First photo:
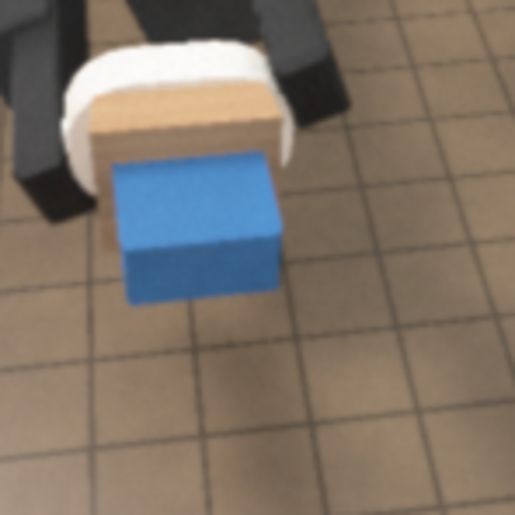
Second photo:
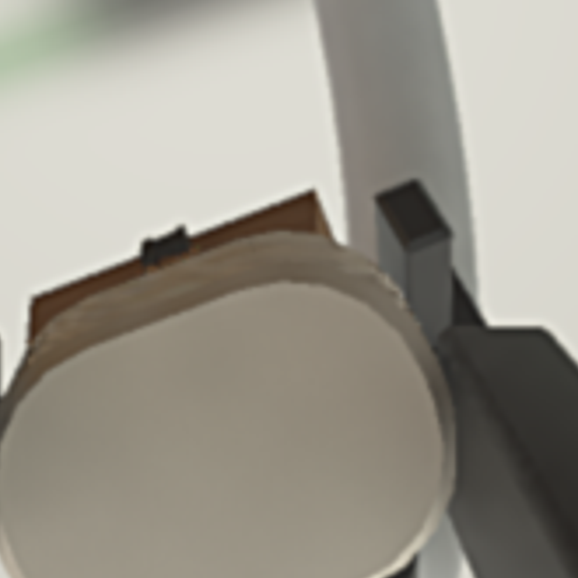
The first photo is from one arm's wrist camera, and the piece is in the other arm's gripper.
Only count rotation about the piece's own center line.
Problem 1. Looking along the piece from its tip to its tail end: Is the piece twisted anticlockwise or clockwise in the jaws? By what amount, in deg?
21.0° clockwise

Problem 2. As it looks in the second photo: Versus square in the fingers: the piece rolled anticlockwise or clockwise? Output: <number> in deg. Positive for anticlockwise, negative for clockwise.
21.0

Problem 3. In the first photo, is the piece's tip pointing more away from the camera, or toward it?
toward

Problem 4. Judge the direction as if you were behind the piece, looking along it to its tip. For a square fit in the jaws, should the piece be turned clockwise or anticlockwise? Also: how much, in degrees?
21.0° clockwise

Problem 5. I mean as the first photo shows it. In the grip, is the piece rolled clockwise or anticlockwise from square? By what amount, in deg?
21.0° clockwise
